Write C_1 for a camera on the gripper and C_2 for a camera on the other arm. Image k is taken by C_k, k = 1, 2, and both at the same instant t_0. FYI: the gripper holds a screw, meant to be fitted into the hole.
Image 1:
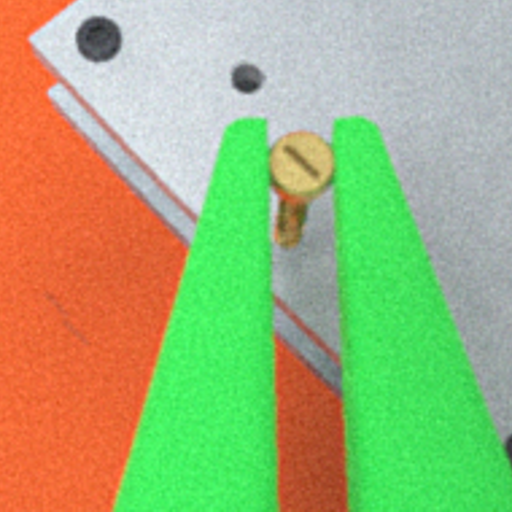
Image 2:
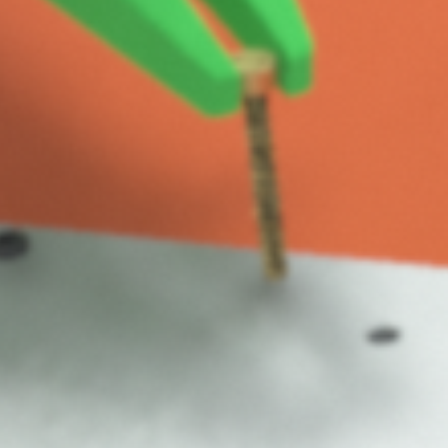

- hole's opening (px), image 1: (247, 77)
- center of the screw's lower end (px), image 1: (287, 235)
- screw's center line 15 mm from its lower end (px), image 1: (294, 197)
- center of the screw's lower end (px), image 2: (276, 274)
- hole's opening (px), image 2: (383, 334)
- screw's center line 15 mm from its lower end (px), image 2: (261, 155)
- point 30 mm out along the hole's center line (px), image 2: (363, 77)
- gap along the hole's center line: 0.2 mm
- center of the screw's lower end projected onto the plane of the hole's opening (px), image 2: (276, 275)
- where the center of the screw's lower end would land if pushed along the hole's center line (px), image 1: (287, 236)
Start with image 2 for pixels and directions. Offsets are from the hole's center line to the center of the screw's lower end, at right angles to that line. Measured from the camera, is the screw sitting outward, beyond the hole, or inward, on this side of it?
Outward
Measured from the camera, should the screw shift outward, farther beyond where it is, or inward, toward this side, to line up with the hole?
Inward
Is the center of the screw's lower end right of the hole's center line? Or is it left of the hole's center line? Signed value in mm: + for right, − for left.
-11.0
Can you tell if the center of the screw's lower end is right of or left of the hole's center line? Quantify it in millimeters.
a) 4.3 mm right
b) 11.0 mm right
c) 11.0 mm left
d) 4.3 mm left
c
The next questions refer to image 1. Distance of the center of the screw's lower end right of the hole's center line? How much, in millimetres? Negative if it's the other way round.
5.6
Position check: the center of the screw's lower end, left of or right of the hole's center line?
right
